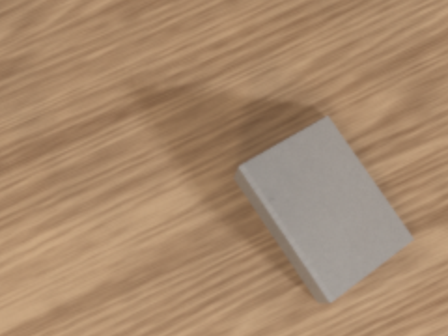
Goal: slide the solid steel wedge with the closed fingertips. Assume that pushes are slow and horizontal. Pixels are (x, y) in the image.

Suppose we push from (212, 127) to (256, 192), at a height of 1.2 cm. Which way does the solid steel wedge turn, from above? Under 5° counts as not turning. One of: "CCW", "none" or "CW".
CCW
